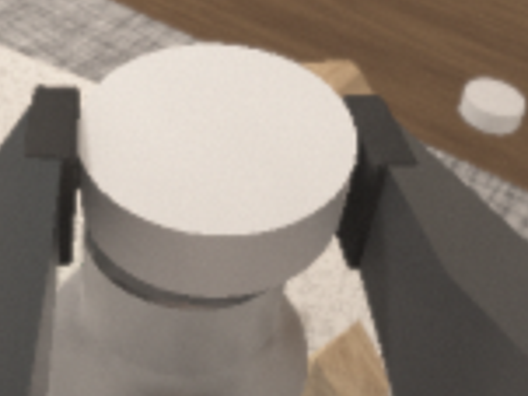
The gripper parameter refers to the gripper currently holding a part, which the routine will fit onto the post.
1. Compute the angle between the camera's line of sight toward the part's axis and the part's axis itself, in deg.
44°
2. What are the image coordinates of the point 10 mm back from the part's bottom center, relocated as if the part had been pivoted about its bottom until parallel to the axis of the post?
[220, 133]
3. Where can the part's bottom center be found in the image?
[211, 192]
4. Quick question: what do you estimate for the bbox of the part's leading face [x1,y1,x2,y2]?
[80, 107, 340, 298]
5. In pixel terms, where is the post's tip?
[190, 225]
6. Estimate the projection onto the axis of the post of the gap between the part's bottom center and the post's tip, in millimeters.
6.0 mm
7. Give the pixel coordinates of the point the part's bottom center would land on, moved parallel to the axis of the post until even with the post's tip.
[206, 225]
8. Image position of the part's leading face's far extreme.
[221, 108]
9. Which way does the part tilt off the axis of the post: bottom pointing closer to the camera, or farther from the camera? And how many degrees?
farther, 5°
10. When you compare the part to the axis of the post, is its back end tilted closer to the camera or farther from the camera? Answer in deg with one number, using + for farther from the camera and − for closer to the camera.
-5
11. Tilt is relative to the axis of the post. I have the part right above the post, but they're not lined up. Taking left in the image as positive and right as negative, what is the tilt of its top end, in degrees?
2°
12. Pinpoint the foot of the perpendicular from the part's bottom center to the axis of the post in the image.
[195, 192]
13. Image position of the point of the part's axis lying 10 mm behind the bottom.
[216, 137]
